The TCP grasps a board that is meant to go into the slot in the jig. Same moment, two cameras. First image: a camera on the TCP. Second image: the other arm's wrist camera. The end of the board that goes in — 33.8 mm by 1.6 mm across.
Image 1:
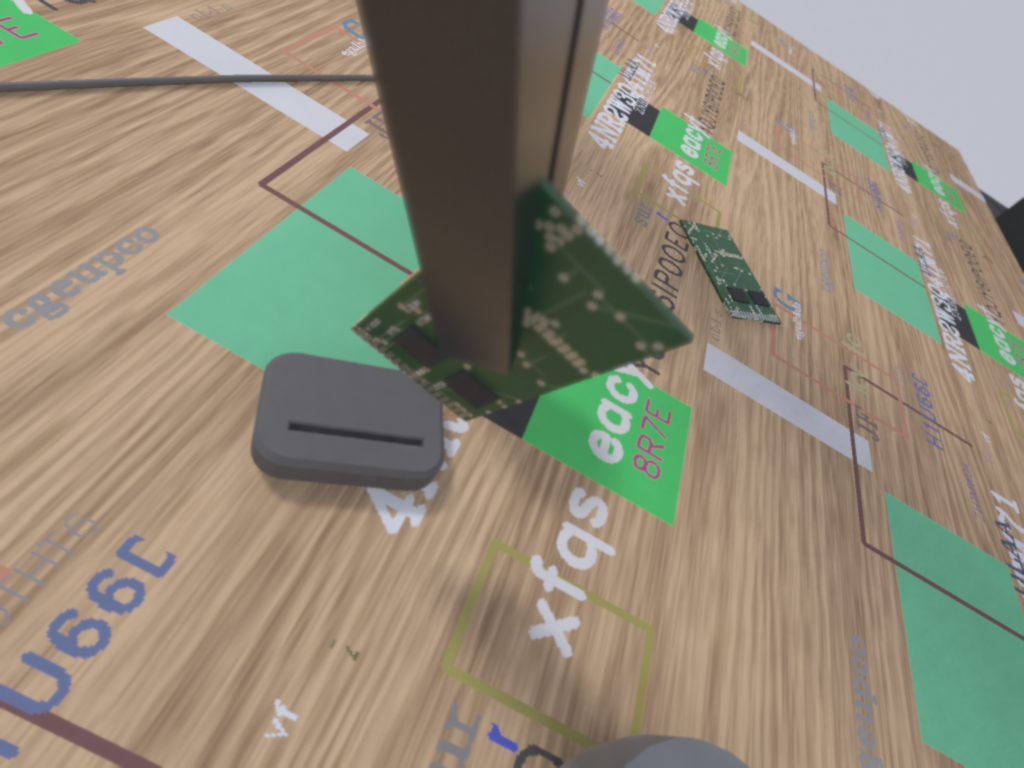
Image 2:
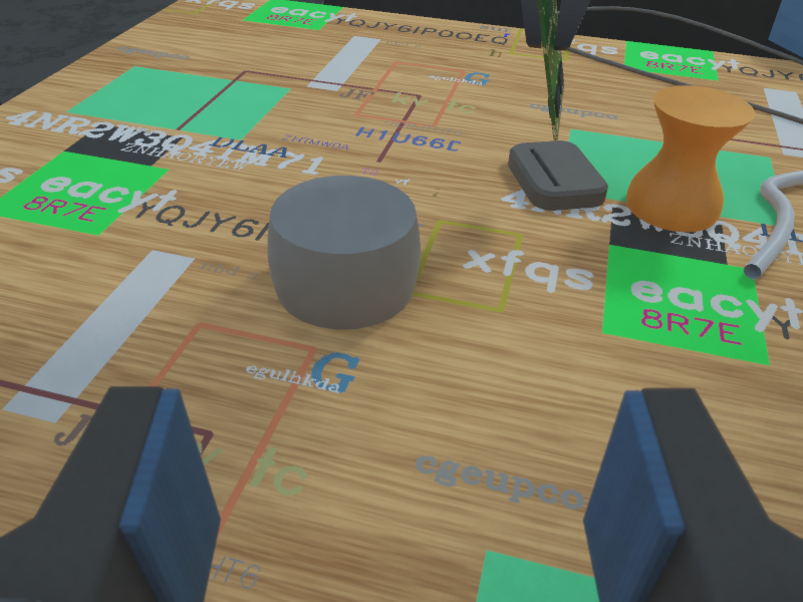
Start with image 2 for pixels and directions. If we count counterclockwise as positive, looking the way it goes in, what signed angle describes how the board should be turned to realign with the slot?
25°
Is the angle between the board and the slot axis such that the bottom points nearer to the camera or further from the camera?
further
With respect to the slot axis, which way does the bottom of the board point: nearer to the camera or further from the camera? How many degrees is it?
18 deg further
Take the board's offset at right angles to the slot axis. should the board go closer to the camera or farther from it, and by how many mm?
farther from the camera, 5 mm
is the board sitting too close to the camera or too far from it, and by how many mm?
too close to the camera, 5 mm
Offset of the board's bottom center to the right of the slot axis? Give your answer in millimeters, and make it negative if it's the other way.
2
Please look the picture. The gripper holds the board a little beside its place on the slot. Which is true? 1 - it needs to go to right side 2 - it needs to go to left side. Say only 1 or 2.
2
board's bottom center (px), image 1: (411, 375)
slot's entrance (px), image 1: (359, 434)
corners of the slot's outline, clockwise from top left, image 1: (290, 421), (423, 439), (423, 446), (289, 428)
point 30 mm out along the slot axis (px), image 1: (389, 366)
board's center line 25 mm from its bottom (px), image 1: (468, 344)
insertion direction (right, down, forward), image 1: [-0.40, 0.56, 0.72]
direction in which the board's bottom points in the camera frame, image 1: [-0.58, 0.23, 0.79]
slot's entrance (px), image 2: (544, 166)
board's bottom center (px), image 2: (559, 113)
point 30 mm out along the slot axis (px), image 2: (555, 104)
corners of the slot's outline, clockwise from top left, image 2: (529, 148), (533, 148), (559, 185), (555, 185)
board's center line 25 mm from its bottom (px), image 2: (554, 65)
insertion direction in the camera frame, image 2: [-0.03, 0.77, 0.63]
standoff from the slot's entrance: 28 mm
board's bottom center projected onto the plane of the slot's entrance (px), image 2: (548, 172)
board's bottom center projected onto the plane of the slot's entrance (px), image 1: (381, 436)
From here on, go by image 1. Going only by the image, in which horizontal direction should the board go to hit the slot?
Leftward
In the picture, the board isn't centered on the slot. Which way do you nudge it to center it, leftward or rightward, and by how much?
Leftward, 5 mm
